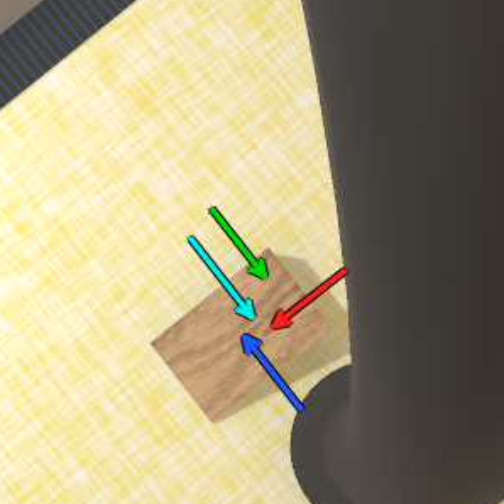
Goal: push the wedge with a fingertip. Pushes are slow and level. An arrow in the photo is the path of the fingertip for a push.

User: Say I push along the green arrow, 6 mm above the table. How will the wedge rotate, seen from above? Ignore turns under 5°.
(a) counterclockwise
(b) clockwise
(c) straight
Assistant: b
